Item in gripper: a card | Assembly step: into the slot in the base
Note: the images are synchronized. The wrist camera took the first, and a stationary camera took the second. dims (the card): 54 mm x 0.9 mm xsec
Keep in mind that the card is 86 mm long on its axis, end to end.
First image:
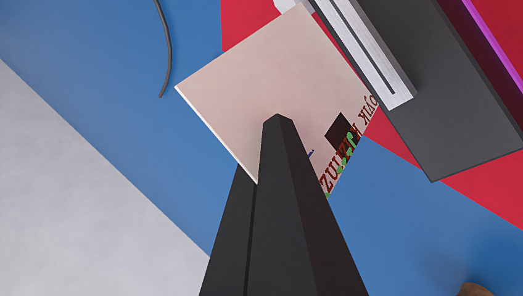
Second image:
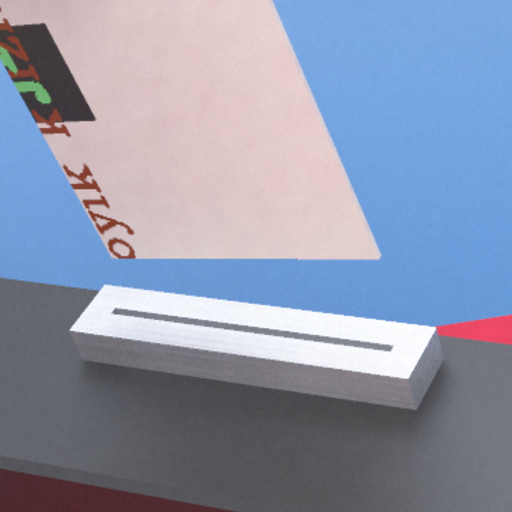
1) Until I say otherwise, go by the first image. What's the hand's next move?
Tilt the card's tail end 6.1° left and 4.5° up in the image, pivoting on its tip. Move the card 3.4 mm right and 3.1 mm up in the image. Then guide it straight in.
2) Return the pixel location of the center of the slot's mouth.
(358, 41)
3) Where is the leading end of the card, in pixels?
(340, 54)
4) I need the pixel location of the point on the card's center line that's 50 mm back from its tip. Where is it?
(294, 106)
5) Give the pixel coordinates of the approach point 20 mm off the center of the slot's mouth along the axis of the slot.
(340, 53)
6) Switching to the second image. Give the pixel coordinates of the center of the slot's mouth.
(247, 329)
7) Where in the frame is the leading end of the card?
(241, 257)
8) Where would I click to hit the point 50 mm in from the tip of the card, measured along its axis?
(114, 1)
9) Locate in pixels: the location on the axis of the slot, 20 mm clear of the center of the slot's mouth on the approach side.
(216, 237)
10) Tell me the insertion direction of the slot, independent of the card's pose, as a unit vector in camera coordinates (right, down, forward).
[0.16, 0.74, 0.65]
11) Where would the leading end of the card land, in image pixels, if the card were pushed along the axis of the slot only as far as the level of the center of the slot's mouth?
(259, 311)
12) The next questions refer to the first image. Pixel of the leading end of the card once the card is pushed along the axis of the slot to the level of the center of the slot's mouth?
(350, 47)
